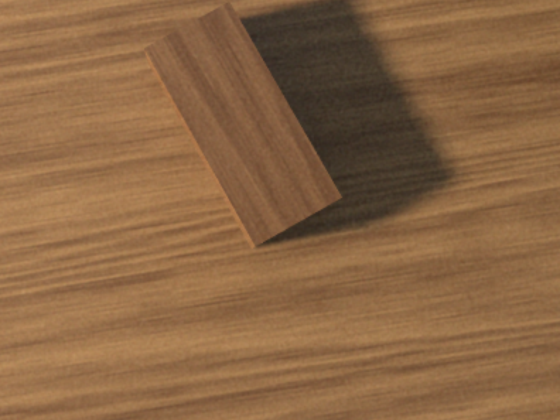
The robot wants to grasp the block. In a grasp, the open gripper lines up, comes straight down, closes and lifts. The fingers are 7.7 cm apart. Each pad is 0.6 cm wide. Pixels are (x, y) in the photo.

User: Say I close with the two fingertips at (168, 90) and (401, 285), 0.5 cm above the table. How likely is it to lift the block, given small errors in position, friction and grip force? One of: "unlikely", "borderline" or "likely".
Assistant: unlikely
